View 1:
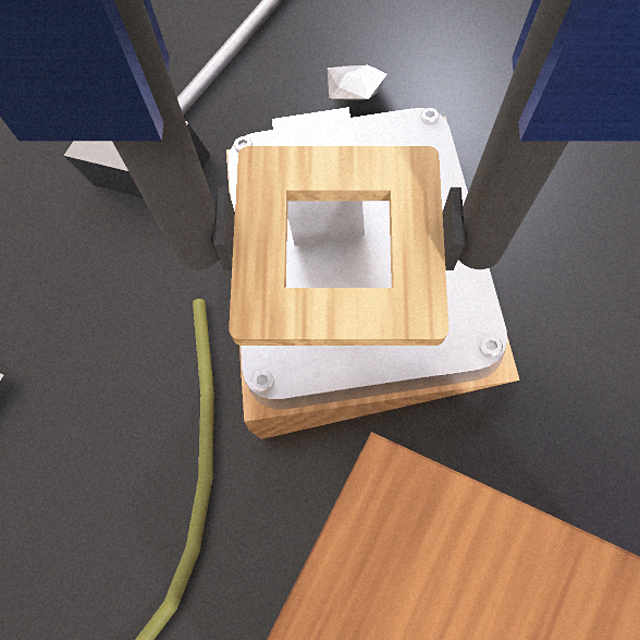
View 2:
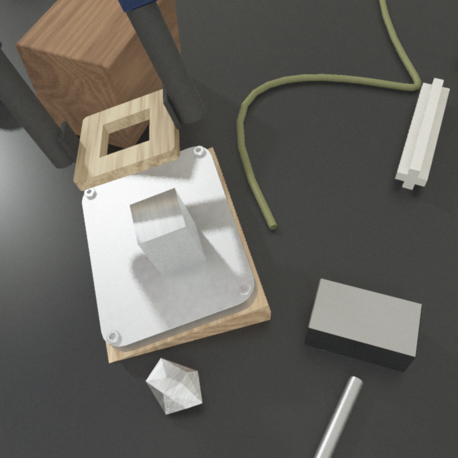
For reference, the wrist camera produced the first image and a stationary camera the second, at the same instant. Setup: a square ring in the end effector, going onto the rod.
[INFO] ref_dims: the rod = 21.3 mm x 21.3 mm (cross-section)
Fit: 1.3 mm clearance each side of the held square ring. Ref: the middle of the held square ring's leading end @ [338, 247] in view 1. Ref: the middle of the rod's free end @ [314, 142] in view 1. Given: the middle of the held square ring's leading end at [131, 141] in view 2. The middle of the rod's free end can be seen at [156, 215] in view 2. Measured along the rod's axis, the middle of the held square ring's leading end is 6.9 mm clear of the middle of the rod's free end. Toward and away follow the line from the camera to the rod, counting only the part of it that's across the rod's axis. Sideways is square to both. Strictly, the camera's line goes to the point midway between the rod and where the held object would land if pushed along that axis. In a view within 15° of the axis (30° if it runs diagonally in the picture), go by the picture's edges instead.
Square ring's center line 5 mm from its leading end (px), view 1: [338, 238]
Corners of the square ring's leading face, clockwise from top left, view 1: [241, 158], [435, 158], [445, 346], [232, 346]
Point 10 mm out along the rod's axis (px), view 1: [310, 115]
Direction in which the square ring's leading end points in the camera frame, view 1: [0.00, 0.33, 0.94]
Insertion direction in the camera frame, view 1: [0.08, 0.49, 0.87]
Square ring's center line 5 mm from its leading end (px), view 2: [125, 133]
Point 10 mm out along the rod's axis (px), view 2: [148, 202]
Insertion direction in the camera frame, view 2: [0.23, 0.50, 0.84]
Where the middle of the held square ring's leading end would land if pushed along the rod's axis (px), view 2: [136, 150]
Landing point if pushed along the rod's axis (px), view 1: [340, 263]
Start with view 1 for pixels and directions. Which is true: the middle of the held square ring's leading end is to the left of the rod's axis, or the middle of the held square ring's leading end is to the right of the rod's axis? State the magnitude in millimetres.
Right, 2.1 mm
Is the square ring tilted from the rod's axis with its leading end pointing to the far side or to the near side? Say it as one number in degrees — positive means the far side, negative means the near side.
+11
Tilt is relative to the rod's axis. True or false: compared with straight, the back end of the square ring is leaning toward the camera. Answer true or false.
true
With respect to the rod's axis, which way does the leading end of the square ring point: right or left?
Left
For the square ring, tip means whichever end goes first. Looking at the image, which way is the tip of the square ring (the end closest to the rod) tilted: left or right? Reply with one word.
left
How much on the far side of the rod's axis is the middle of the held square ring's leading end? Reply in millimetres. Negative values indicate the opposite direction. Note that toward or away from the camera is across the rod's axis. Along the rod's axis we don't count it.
-39.2
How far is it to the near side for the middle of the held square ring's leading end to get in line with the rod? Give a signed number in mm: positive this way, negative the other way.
-39.2
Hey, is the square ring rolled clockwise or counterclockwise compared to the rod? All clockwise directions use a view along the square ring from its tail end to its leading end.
Clockwise
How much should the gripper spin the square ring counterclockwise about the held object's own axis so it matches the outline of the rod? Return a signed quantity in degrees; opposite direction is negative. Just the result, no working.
+8
